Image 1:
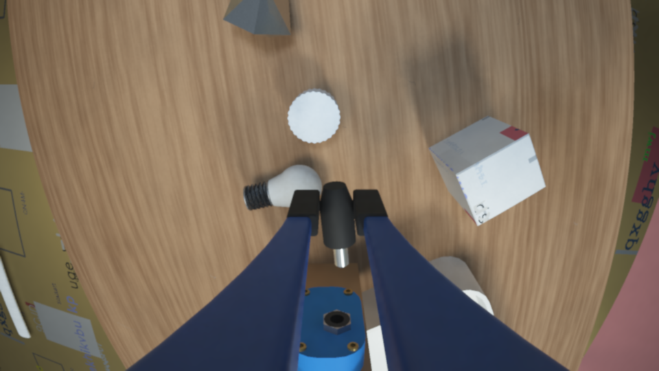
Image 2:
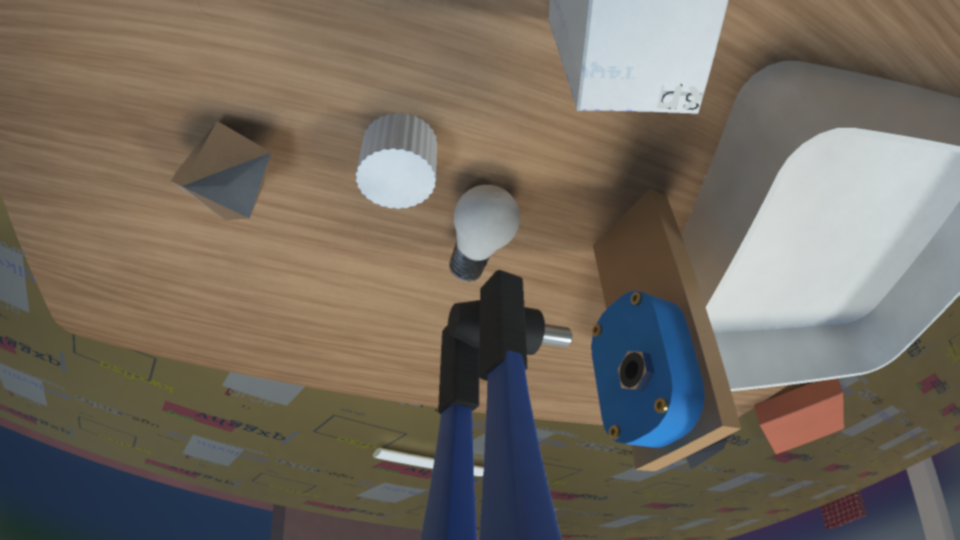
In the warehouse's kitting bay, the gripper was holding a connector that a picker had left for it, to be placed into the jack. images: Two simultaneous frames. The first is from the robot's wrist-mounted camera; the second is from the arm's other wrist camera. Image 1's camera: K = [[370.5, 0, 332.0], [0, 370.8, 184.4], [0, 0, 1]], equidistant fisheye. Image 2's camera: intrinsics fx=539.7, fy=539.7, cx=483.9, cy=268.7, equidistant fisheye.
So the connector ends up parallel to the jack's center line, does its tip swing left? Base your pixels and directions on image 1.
Yes
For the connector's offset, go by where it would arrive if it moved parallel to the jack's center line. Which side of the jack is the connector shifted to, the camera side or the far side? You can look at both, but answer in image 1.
The far side, 4.2 mm.
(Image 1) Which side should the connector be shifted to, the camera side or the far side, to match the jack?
The camera side, 4.2 mm.
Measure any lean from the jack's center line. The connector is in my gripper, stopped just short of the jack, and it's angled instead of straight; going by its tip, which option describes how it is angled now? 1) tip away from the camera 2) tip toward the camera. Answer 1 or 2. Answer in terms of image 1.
1
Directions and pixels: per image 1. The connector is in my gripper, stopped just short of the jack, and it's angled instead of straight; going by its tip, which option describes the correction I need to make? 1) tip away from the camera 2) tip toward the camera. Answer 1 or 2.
2
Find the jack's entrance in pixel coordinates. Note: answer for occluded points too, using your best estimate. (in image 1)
(337, 319)
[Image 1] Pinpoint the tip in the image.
(341, 264)
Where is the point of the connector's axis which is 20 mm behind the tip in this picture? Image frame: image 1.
(337, 219)
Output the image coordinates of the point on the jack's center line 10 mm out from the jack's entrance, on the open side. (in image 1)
(337, 300)
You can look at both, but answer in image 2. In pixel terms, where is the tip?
(568, 337)
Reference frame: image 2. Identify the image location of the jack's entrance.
(631, 369)
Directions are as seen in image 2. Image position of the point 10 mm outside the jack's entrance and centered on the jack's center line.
(606, 363)
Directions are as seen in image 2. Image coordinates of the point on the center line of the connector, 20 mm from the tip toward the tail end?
(502, 327)
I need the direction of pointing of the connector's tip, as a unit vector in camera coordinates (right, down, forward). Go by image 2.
[0.91, 0.19, 0.37]
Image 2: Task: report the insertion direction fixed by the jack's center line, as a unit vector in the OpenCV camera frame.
[0.87, 0.28, 0.40]
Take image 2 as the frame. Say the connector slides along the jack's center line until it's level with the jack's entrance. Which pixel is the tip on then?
(633, 354)
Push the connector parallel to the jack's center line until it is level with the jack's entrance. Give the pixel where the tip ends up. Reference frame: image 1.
(341, 312)
